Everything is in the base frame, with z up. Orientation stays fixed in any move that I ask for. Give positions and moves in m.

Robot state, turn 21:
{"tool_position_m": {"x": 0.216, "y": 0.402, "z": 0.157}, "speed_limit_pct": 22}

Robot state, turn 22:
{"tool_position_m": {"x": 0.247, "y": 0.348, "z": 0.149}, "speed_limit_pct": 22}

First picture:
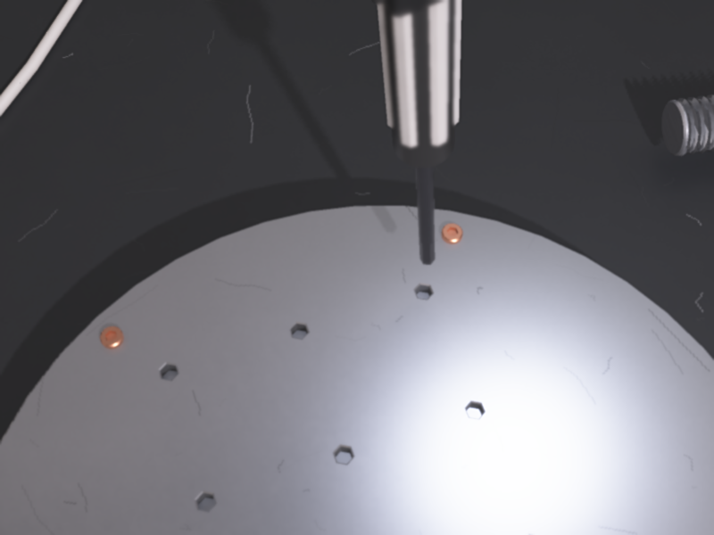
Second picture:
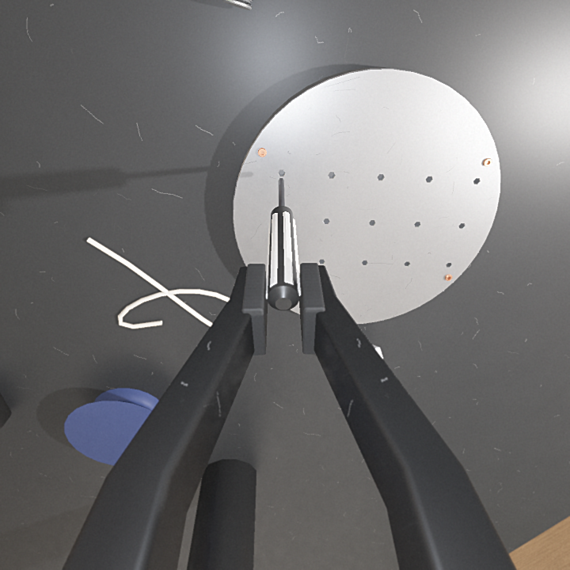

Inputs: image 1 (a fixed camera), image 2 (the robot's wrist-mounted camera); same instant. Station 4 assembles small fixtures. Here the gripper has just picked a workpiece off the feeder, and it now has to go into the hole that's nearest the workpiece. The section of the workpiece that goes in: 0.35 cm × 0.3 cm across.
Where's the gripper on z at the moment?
0.149 m

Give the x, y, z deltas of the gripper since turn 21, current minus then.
{"x": 0.031, "y": -0.054, "z": -0.008}

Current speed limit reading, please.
22%
